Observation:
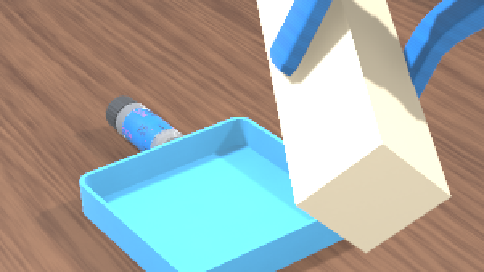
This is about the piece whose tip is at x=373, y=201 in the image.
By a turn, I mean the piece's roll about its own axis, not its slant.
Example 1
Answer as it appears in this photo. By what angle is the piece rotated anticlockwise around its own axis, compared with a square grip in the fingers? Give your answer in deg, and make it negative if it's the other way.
-16
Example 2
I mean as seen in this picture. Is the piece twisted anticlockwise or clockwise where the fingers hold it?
Clockwise
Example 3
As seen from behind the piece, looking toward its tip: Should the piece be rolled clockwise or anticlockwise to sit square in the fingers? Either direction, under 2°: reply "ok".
Clockwise
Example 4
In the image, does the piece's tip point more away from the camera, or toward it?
Toward
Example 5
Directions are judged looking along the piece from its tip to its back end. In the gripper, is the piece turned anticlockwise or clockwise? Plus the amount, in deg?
16° clockwise
